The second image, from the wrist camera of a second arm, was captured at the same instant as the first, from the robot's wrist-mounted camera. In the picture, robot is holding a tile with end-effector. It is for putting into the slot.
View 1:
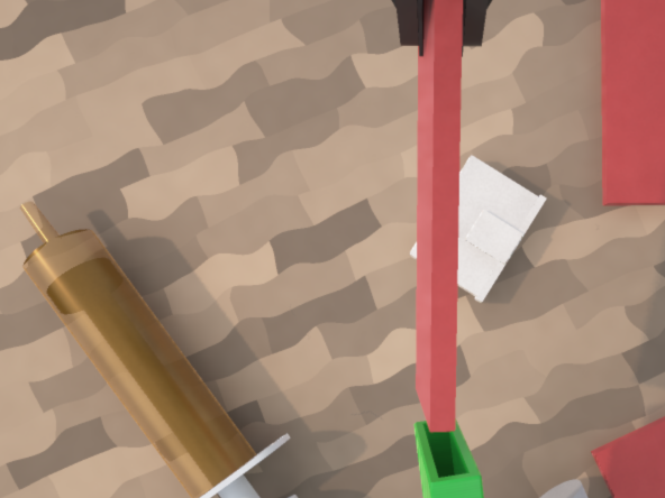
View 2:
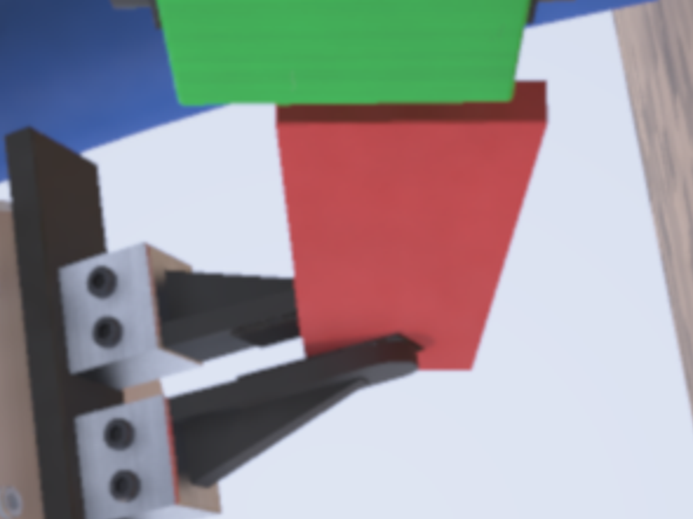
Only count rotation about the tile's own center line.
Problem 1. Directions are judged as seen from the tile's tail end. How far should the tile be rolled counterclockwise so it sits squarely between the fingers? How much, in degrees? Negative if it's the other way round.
-7.4

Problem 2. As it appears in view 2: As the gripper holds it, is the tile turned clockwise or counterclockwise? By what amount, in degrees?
Clockwise, 7.4°

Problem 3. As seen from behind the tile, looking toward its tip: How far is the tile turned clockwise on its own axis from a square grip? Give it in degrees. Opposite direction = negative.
-7.4
